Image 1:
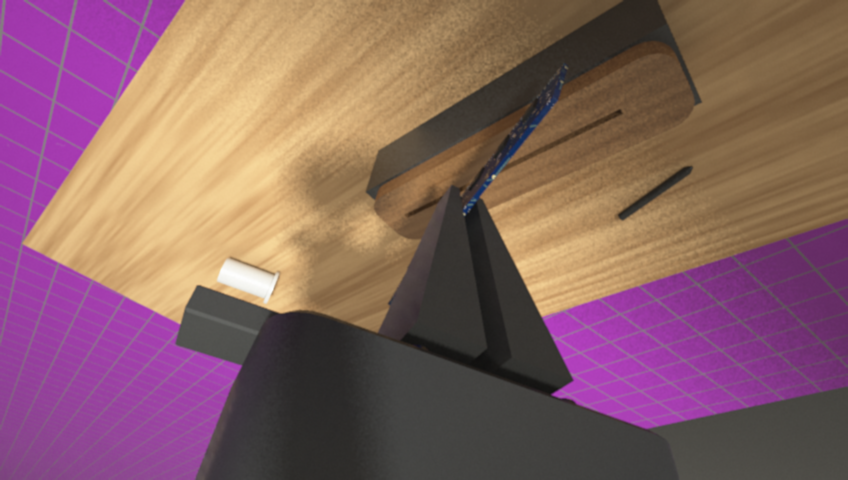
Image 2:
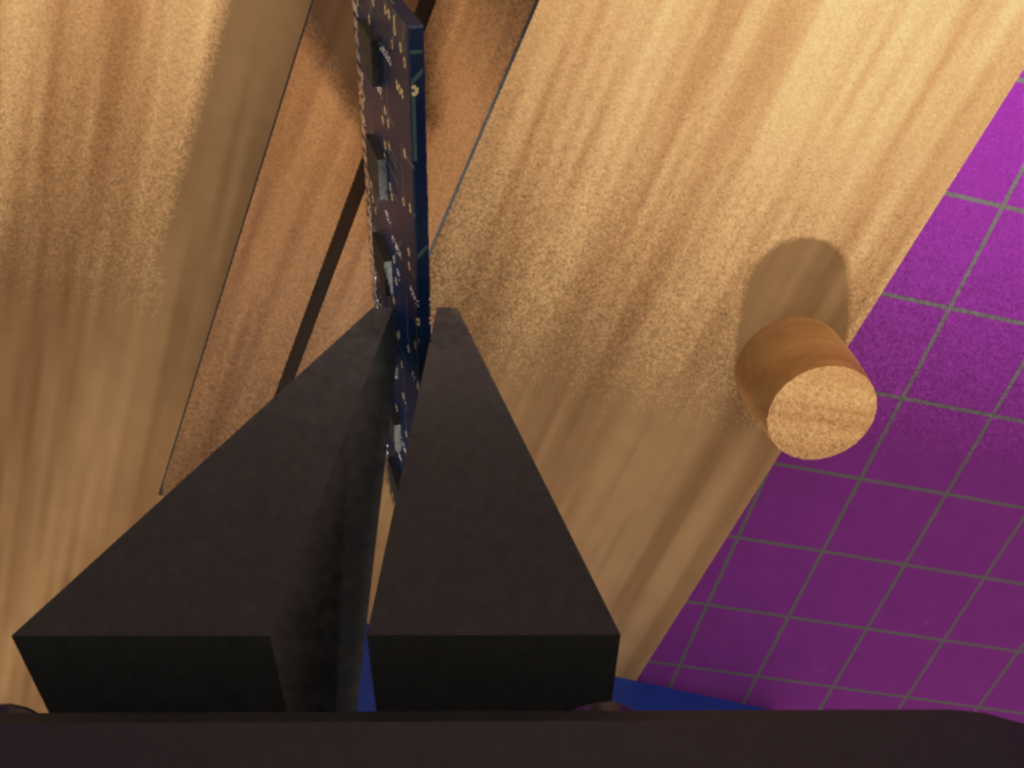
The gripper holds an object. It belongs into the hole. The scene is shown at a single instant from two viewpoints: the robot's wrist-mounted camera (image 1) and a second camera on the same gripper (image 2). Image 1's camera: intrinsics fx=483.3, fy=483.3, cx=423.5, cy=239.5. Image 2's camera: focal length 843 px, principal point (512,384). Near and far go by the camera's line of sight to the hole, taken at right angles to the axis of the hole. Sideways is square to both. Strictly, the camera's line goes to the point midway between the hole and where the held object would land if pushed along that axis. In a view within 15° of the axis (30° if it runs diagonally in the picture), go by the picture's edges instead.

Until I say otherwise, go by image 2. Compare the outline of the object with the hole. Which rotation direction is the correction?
Clockwise

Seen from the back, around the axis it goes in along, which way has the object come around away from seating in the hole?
Counterclockwise

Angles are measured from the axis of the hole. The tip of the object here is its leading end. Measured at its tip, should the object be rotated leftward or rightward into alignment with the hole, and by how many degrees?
Rightward, 18°

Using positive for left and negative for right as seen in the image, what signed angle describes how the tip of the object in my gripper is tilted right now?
18°

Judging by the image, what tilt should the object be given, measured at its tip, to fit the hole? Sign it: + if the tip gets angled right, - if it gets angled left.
18°

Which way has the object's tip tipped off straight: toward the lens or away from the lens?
Toward the lens, by 2°.

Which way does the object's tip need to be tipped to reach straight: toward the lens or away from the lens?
Away from the lens, by 2°.

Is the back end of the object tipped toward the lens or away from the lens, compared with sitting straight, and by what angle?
Away from the lens, 2°

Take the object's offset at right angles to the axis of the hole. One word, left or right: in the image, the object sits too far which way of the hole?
right

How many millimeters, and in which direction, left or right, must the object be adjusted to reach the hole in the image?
7.2 mm, left

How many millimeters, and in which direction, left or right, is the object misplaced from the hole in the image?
7.2 mm, right
